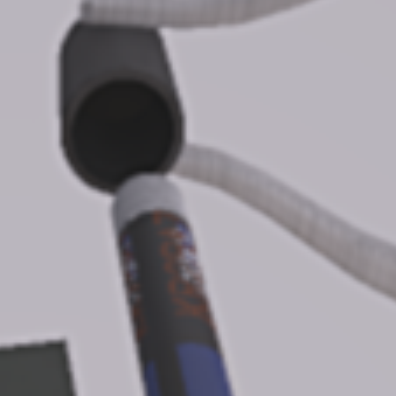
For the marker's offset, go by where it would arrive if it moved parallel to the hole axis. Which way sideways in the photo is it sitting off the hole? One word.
right
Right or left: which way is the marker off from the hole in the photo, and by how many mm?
Right, 1.9 mm
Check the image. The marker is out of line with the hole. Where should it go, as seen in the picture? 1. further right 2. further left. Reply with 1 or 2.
2
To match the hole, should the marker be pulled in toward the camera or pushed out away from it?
Pulled in
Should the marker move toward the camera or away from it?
toward
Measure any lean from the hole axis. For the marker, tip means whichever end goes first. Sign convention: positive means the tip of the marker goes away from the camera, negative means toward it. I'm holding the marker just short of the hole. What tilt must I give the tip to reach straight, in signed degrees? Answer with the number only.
11.5
